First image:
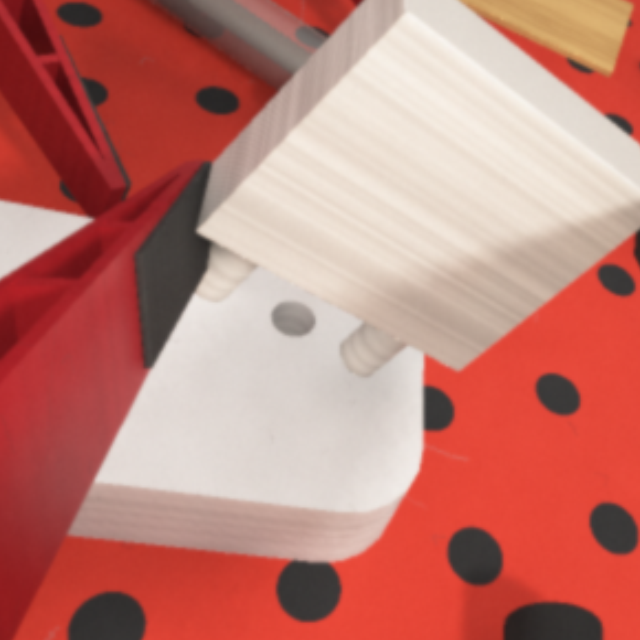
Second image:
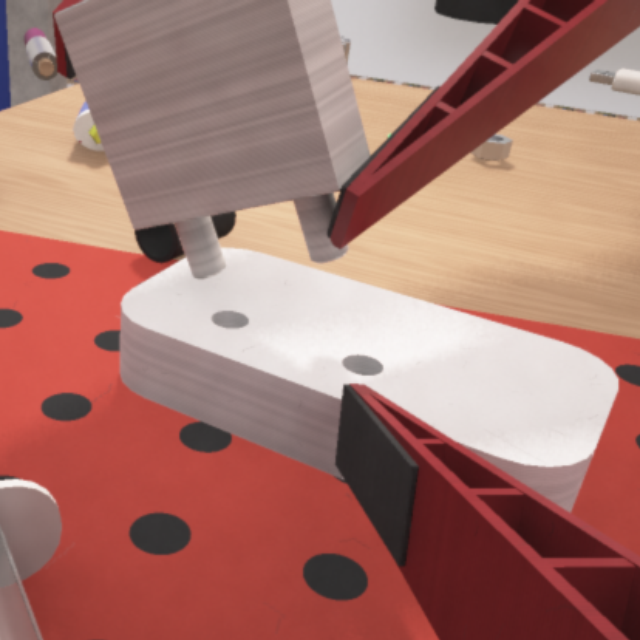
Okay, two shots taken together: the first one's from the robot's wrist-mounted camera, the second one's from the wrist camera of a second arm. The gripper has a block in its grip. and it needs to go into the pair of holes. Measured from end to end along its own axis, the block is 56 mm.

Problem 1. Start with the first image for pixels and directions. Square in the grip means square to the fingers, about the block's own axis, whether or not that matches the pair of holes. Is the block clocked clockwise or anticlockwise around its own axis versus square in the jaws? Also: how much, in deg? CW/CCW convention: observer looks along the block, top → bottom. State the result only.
anticlockwise, 4°
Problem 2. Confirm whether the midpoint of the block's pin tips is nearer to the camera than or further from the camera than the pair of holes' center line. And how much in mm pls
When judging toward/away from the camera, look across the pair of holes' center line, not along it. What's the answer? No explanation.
nearer, 7.8 mm
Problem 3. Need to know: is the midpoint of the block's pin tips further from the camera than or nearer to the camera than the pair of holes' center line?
nearer
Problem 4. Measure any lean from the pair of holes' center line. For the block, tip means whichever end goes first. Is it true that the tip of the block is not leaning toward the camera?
No
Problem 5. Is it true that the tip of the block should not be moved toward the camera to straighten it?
Yes
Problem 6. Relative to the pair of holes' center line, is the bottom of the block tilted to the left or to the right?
left
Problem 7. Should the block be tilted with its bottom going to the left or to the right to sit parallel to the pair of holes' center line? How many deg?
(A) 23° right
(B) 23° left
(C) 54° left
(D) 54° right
A
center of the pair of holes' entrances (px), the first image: (208, 303)
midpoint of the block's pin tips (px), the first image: (283, 323)
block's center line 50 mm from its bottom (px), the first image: (508, 117)
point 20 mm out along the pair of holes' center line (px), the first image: (230, 220)
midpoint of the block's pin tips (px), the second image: (267, 265)
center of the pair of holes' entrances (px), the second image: (293, 341)
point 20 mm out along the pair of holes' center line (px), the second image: (307, 242)
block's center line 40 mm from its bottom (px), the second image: (202, 59)
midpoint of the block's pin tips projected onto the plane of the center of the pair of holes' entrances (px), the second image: (262, 307)
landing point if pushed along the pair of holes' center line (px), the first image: (271, 358)
